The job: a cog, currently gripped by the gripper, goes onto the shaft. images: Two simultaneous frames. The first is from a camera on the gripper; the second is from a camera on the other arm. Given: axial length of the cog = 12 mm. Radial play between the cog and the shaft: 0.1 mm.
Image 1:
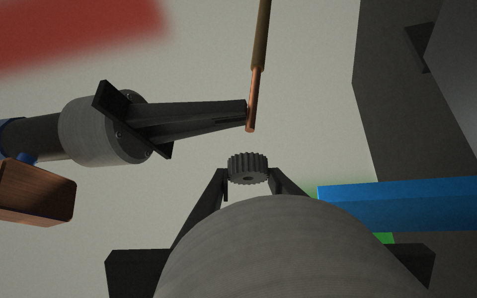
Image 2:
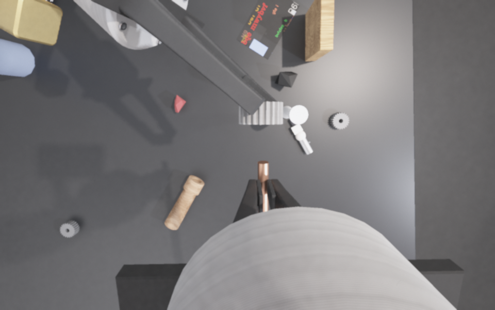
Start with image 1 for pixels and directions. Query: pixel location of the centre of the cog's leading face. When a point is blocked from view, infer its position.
(247, 160)
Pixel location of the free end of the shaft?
(249, 130)
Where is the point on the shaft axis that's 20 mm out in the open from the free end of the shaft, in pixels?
(246, 157)
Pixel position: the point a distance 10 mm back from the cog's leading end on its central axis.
(248, 175)
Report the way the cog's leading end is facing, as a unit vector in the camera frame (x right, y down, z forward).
[-0.02, -0.89, 0.45]
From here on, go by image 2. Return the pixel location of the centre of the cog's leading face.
(260, 123)
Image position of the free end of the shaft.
(263, 162)
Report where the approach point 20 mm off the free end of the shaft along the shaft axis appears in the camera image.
(263, 129)
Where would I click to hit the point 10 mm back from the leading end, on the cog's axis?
(260, 106)
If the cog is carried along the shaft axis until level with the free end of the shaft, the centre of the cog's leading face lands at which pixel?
(260, 161)
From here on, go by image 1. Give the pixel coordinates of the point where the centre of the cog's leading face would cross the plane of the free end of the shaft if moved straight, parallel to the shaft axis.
(251, 129)
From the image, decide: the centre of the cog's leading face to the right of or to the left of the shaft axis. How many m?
Right, 0.001 m
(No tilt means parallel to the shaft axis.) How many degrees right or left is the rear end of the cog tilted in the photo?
9° right.
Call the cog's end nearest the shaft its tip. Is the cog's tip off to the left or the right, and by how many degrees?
The left, 9°
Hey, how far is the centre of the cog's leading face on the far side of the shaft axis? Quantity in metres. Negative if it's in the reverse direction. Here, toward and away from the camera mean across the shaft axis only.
-0.002
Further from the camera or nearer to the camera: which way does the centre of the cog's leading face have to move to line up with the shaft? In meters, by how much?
Further, 0.002 m
